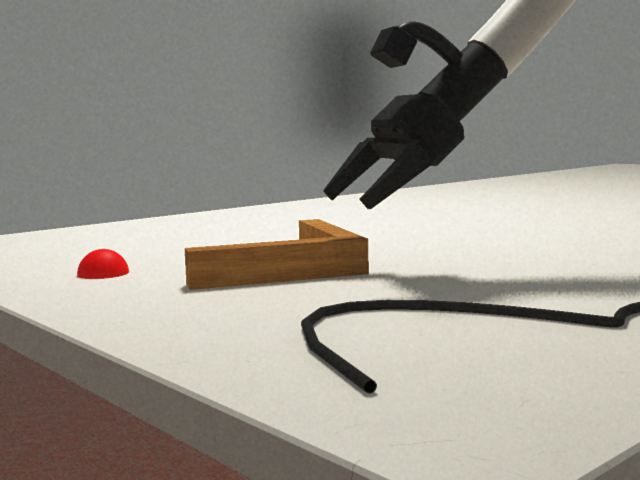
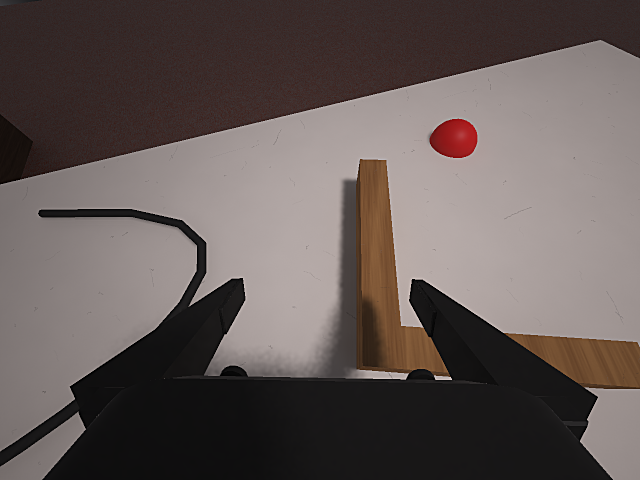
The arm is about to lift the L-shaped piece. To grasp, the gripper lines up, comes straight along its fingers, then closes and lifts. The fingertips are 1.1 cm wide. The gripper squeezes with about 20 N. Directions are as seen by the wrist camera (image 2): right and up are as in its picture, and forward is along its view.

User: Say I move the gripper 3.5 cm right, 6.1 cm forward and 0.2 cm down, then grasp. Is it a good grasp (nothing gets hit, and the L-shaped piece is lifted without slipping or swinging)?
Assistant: Yes

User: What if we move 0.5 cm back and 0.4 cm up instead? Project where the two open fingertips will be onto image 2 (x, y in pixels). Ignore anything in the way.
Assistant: [241, 282] and [414, 283]

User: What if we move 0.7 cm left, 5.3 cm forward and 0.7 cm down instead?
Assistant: [257, 284] and [369, 284]

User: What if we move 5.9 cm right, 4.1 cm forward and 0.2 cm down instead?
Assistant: [362, 278] and [484, 279]

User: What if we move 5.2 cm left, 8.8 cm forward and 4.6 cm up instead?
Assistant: [213, 209] and [304, 209]
